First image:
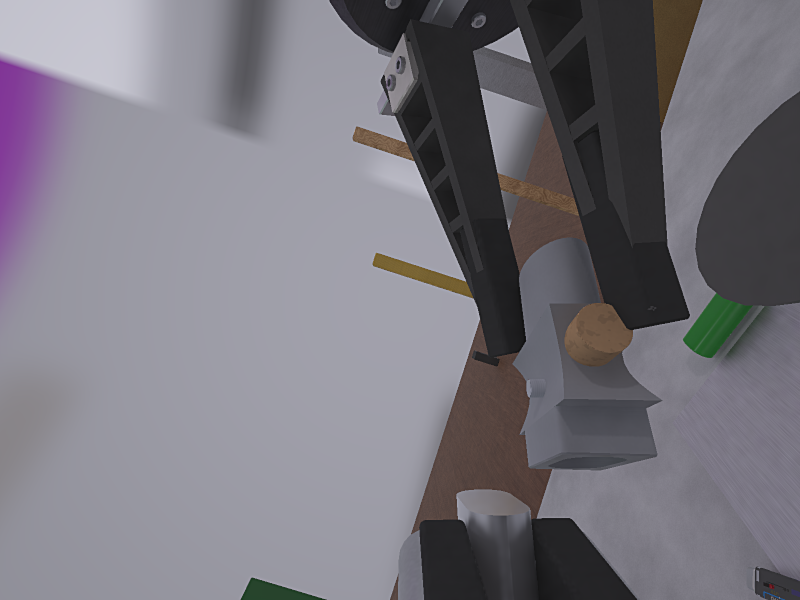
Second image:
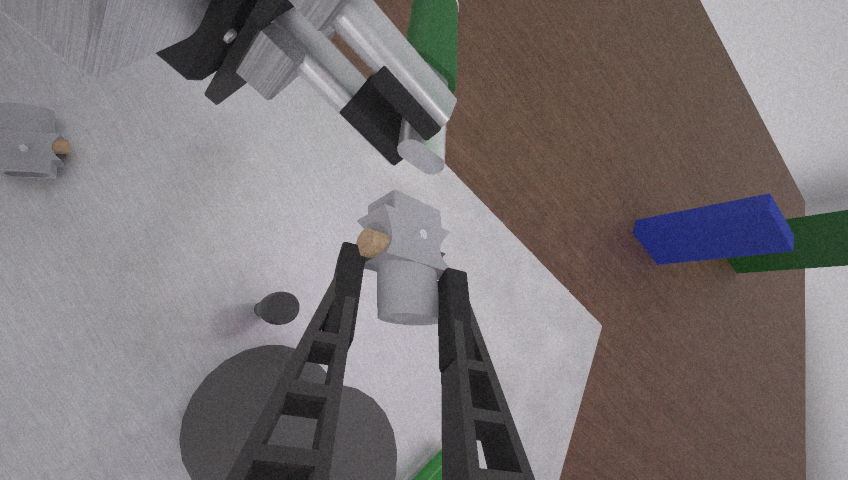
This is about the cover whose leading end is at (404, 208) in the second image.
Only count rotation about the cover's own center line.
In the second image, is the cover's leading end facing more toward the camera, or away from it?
away

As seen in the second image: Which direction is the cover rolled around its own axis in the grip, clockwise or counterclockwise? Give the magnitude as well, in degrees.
27° clockwise

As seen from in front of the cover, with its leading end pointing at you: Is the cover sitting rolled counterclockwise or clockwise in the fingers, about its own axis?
counterclockwise

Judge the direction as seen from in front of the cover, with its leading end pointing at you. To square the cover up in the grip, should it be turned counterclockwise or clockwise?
clockwise

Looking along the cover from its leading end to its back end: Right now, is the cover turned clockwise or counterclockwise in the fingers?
counterclockwise
